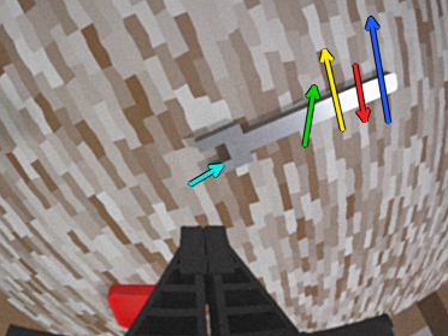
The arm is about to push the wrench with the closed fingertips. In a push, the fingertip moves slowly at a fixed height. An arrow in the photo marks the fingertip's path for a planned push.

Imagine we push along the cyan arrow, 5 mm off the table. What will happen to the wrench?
It slides along with almost no turn.
